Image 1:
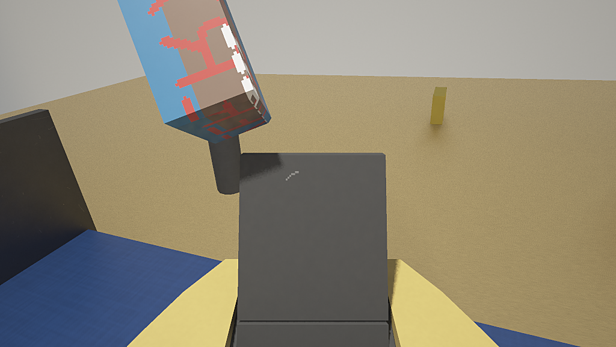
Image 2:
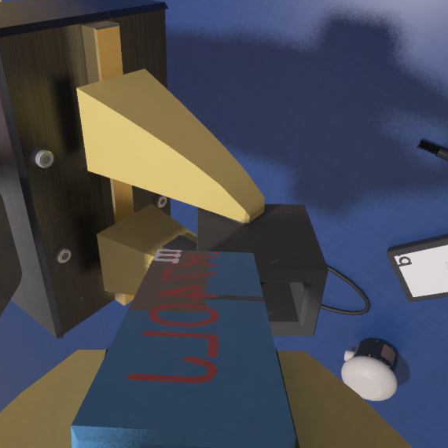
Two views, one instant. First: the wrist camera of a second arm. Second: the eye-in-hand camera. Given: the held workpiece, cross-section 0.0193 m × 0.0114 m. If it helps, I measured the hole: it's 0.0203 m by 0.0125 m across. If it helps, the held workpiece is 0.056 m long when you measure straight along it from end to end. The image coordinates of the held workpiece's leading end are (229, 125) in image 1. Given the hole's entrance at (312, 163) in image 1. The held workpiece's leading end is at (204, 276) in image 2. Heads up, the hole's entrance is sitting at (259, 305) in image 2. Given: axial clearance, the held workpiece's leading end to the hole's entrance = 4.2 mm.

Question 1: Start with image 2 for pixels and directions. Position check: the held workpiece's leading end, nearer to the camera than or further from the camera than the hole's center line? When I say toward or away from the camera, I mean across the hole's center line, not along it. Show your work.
Image 2: tip at (204, 276), hole at (259, 305)
Image 1: tip at (229, 125), hole at (312, 163)
Let g be the gap along the axis, d the offset away from image 2's camera, and s the offset to the right in image 2
s ≈ -11.2 mm
In image 2 it looks -7.3 mm out along the axis: 0.71 g + 0.7 d + 0.05 s = -7.3
In image 1 it looks 5.5 mm out along the axis: 0.99 g - 0.01 d - 0.11 s = 5.5
Solving: g = 4.2 mm, d = -13.9 mm
Answer: Nearer
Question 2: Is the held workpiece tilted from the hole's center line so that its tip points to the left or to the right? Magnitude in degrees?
Right, 1 degree
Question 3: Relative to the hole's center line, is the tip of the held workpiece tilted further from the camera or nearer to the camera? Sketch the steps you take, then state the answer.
If it were straight, the held workpiece would be seen about 41° from end-on
It's seen about 20° from end-on
Its back end leans 41 - 20 = 21° nearer to the camera, so its tip points further from the camera
Answer: Further
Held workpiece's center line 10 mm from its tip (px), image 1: (205, 62)
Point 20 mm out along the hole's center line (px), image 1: (312, 56)
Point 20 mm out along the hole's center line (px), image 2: (270, 379)
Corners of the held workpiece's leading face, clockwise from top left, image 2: (162, 252), (248, 255), (246, 300), (161, 297)
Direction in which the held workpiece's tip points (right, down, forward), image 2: [0.04, -0.22, 0.97]
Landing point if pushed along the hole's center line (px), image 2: (204, 263)
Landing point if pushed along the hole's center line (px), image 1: (229, 153)
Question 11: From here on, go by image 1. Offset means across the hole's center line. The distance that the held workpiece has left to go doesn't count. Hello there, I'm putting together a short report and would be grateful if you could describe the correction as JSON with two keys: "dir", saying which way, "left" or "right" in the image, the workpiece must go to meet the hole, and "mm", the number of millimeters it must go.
{"dir": "right", "mm": 13.5}
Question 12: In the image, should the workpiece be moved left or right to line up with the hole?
Right
